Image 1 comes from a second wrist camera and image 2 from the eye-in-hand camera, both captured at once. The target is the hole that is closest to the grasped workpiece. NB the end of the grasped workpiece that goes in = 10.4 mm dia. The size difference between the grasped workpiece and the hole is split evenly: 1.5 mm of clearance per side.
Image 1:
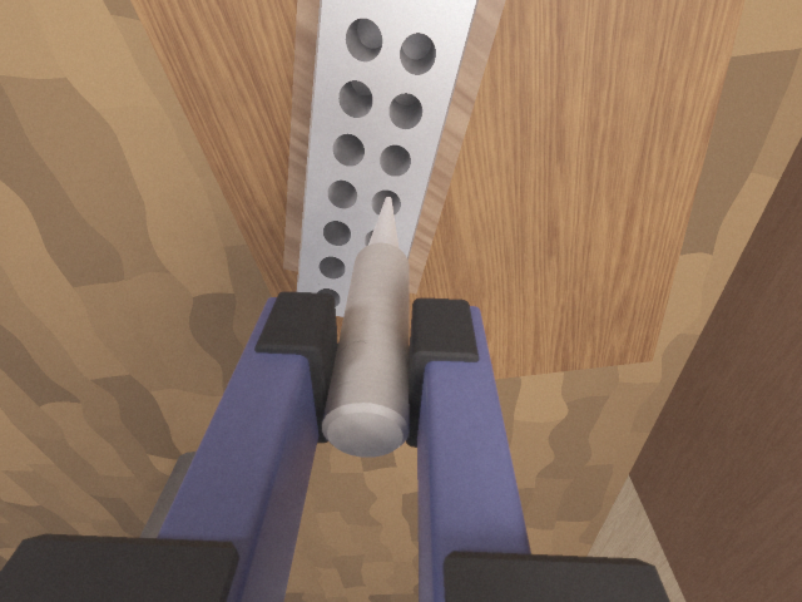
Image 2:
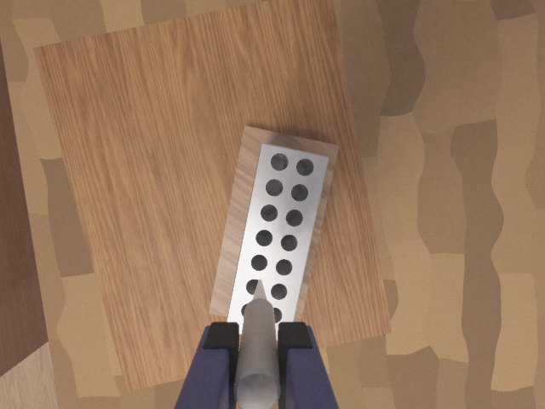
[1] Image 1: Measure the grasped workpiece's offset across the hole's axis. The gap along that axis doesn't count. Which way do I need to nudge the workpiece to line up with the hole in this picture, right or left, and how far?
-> Right, 1.3 mm
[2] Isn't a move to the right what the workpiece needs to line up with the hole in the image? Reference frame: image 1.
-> Yes
